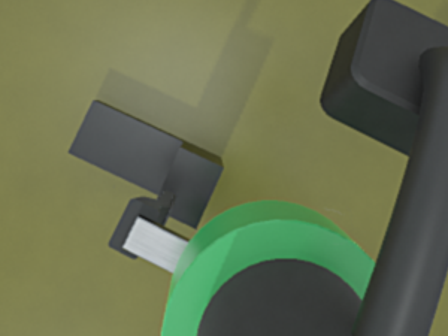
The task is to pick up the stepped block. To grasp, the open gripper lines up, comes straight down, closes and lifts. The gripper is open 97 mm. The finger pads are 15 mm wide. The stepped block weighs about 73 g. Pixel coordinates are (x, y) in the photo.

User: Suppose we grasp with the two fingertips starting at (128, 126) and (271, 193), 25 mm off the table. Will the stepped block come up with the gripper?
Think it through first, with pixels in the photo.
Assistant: Way in: clear.
The fingers overlap it by 21 mm from their tips.
Width at the pads: 27 mm
Once gripped, the pads press on it head-on.
Weight: about 73 g
Center of mass: (163, 166), 24 mm horizontally from the middle of where it's gripped
The pads can hold that.
Answer: Yes
